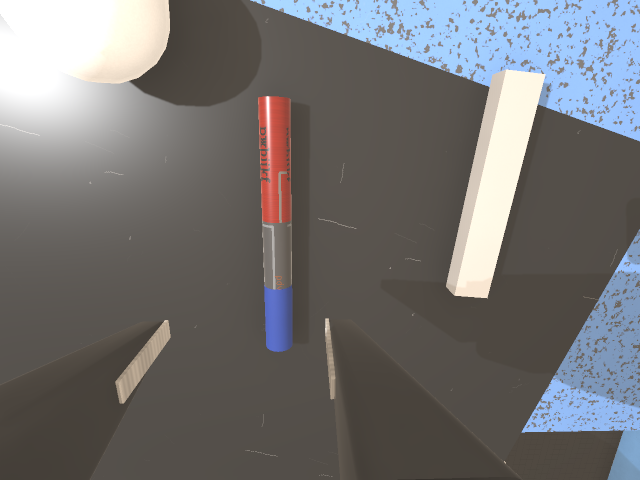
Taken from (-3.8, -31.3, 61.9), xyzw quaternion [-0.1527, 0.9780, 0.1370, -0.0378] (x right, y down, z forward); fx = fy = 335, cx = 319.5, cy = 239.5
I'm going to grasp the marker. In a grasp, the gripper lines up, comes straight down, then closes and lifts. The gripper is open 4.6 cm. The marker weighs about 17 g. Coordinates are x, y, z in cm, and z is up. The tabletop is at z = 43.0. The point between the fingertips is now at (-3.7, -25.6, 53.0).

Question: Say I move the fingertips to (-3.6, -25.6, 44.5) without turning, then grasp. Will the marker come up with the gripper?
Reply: No.
